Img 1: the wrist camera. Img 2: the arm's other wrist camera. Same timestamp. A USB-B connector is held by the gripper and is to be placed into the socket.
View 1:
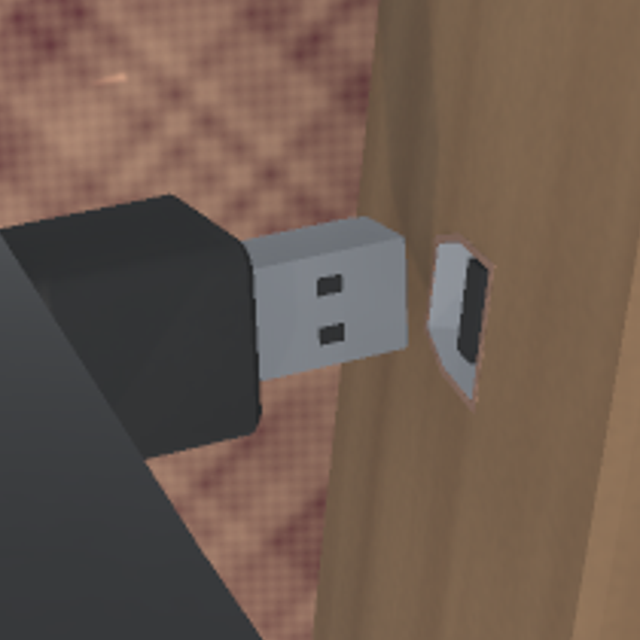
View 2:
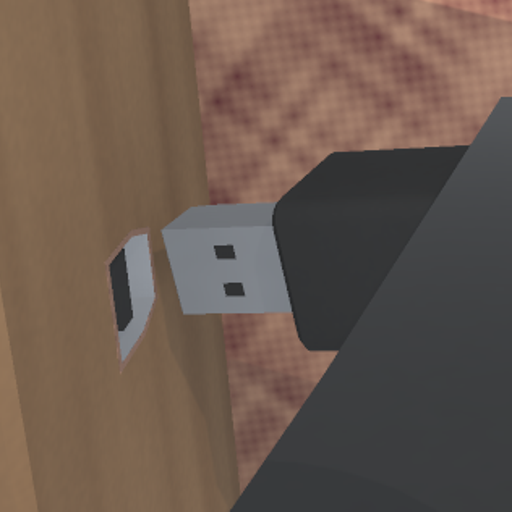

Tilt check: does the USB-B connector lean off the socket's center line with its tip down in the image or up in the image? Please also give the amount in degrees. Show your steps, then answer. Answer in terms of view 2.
Tip at (194, 251)
10 mm back along its center line: (296, 248)
If it were straight, that would be at (308, 248)
The difference has a component of 0.8 px down in the image
At about 11.63 px/mm, that's 0.8 / 11.63 = 0.1 mm
Its tail end leans asin(0.1 / 10) = 1° that way, so its tip points up in the image
=> 1° up

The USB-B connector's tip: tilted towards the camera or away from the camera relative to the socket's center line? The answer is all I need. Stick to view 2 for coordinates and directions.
away

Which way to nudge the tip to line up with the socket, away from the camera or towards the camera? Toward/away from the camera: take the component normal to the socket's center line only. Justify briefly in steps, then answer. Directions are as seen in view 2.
View 2: tip at (194, 251), socket at (133, 289)
View 1: tip at (377, 272), socket at (455, 310)
Let g be the gap along the axis, d the offset away from view 2's camera, and s the offset downward in view 2
s ≈ -3.0 mm
In view 2 it looks 4.7 mm out along the axis: 0.94 g + 0.34 d + 0.01 s = 4.7
In view 1 it looks -2.4 mm across the axis (down is positive): -0.78 d - 0.63 s = -2.4
Solving: g = 3.0 mm, d = 5.5 mm
=> towards
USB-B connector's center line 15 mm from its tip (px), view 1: (174, 317)
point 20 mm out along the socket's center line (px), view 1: (140, 301)
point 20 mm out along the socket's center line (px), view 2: (379, 280)
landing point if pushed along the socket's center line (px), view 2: (159, 252)
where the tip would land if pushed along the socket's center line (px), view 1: (421, 274)

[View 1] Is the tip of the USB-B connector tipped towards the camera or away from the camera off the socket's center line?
away

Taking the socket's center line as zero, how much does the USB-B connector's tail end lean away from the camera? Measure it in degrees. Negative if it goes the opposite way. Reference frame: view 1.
-11
